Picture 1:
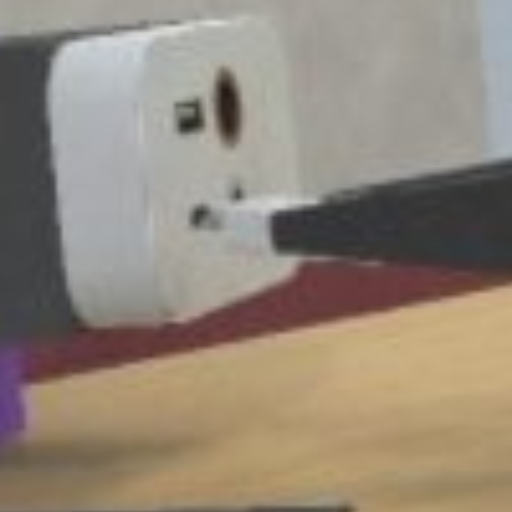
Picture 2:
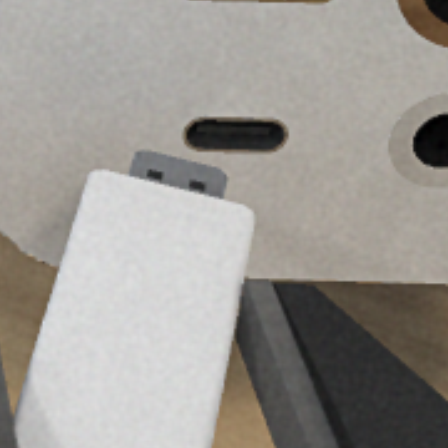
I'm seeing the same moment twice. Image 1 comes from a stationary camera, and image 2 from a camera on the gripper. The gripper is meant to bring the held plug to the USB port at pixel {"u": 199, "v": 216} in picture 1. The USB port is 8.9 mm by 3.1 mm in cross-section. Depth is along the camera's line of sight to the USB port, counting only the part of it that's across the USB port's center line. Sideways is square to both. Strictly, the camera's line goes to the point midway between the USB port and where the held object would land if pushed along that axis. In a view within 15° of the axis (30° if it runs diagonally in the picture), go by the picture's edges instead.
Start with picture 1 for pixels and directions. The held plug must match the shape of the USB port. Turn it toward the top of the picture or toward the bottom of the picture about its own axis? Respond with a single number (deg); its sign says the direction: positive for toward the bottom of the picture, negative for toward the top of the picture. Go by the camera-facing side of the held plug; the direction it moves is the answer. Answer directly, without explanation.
0

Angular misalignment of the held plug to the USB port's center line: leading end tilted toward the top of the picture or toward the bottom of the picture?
up

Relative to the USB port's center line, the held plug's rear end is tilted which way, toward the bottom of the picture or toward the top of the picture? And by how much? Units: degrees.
down, 7°

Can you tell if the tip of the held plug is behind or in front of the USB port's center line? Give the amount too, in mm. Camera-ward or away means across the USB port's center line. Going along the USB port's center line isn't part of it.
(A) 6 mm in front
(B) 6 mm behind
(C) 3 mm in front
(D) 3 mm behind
A

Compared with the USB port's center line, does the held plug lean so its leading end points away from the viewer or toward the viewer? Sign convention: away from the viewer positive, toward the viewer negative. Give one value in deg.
20

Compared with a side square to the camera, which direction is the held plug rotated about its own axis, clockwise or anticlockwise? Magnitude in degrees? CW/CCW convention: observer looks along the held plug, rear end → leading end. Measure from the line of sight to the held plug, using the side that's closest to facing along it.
Can't tell exactly from this view: somewhere between 15° clockwise and 33° anticlockwise. A closer look or another angle would help.
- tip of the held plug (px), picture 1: (215, 220)
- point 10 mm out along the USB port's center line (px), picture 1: (254, 212)
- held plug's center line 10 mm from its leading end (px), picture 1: (261, 224)
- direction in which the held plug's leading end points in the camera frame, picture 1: [-0.75, 0.00, 0.67]
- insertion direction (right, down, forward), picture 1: [-0.93, 0.10, 0.36]
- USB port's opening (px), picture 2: (235, 134)
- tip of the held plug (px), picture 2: (180, 167)
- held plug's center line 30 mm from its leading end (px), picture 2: (119, 410)
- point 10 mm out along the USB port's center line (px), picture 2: (263, 201)
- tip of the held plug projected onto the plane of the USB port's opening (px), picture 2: (168, 134)
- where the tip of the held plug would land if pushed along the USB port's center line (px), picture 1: (187, 221)

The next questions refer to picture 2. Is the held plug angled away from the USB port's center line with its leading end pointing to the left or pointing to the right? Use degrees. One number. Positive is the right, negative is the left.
21

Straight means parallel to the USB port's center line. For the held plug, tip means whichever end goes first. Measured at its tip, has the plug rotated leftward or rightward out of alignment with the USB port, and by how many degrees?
Rightward, 21°
